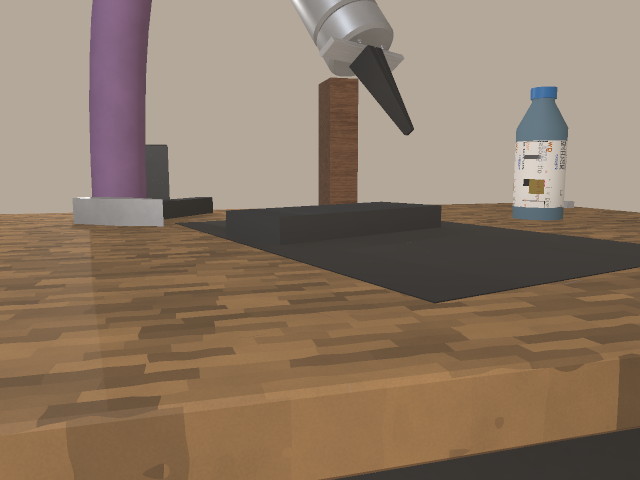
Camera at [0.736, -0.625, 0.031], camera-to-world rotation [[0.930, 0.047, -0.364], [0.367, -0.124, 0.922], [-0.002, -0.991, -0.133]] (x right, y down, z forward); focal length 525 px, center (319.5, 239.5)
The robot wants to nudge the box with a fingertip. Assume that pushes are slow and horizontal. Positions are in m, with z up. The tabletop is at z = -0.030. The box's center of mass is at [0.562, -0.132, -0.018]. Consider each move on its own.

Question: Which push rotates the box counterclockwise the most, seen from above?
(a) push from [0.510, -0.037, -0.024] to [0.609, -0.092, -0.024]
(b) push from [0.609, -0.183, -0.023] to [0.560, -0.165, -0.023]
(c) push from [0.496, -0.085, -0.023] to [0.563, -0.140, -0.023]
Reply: (c)

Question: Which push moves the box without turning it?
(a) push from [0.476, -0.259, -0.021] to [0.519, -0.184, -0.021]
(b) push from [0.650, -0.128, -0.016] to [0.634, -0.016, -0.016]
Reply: (a)

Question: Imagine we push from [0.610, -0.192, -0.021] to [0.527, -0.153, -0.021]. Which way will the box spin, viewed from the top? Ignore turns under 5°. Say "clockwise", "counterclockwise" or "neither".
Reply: clockwise

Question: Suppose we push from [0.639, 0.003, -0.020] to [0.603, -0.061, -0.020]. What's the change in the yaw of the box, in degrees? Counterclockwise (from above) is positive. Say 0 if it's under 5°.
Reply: 0

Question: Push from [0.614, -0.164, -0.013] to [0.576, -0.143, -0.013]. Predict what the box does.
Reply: It slides along with almost no turn.
